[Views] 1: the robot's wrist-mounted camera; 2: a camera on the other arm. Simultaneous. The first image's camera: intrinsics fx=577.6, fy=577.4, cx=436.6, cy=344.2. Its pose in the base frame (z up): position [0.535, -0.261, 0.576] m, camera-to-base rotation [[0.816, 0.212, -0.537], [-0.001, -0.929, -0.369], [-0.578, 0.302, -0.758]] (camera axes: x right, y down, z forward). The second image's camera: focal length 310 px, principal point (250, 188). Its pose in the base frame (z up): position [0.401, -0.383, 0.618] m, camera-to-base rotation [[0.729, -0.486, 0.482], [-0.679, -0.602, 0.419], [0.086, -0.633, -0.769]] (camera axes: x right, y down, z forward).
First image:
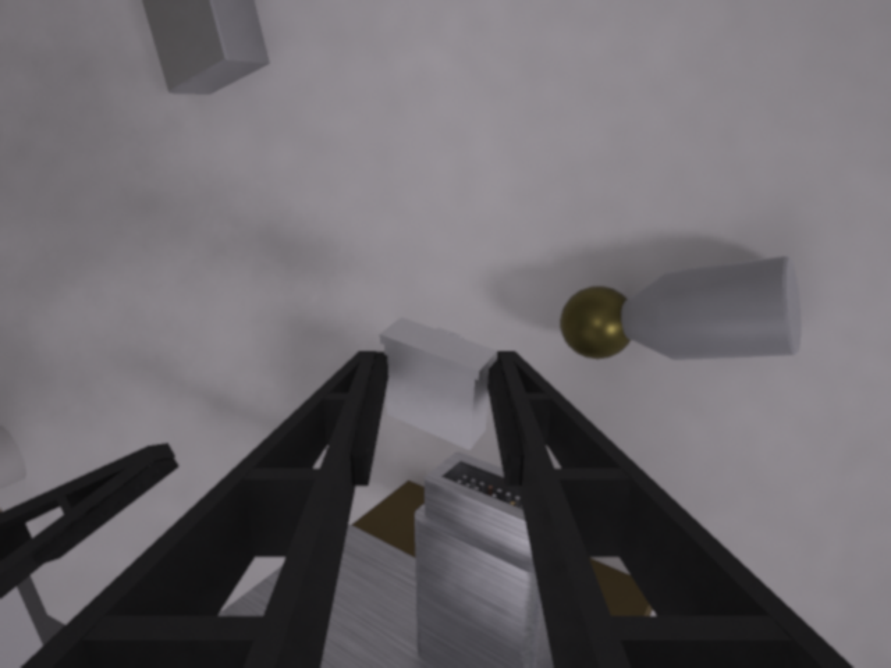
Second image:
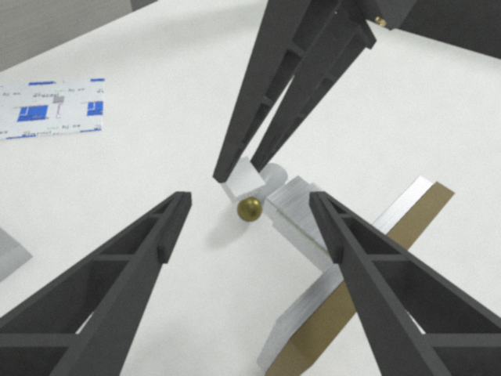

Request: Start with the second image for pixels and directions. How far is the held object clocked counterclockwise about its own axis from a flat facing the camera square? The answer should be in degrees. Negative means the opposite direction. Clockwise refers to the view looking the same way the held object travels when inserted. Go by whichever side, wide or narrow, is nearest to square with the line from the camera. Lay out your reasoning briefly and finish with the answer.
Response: Across its leading end, its midline runs from (234, 200) to (264, 187)
Square to the camera, that would run from (234, 204) to (265, 183)
So it's rolled about 30° counterclockwise
Answer: 30
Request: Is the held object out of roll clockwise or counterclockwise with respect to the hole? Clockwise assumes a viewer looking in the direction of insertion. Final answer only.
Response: Counterclockwise
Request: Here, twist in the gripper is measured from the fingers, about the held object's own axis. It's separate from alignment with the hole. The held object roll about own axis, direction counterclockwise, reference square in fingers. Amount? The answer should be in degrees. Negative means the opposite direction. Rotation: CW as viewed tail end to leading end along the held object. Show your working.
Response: Across its leading end, its midline runs from (234, 200) to (264, 187)
Square in the fingers, that would run from (238, 194) to (259, 193)
So it's rolled about 31° clockwise
Answer: -31
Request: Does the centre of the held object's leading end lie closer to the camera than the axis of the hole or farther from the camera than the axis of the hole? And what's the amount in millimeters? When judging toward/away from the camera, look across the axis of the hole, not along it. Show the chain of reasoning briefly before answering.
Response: The second image: leading end at (249, 194), hole at (280, 193)
The first image: leading end at (435, 423), hole at (492, 484)
Let g be the gap along the axis, d the offset away from the second image's camera, and s the offset downward in the second image
s ≈ 10.7 mm
In the second image it looks 11.8 mm out along the axis: 0.94 g - 0.34 d + 0.01 s = 11.8
In the first image it looks -11.8 mm across the axis (right is positive): 0.88 d - 0.47 s = -11.8
Solving: g = 9.7 mm, d = -7.7 mm
Answer: 7.7 mm closer
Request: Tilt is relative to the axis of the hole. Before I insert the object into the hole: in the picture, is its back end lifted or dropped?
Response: Lifted
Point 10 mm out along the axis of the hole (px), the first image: (494, 440)
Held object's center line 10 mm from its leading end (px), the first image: (436, 384)
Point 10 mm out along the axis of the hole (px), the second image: (267, 182)
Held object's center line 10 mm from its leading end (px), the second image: (239, 179)
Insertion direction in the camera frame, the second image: [0.68, 0.60, -0.42]
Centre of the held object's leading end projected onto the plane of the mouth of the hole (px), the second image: (262, 205)
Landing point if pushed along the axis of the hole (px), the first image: (435, 464)
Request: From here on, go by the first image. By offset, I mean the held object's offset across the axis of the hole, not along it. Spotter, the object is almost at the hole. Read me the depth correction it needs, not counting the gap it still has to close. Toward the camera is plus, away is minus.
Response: +6.6 mm
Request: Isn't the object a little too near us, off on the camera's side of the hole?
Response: No
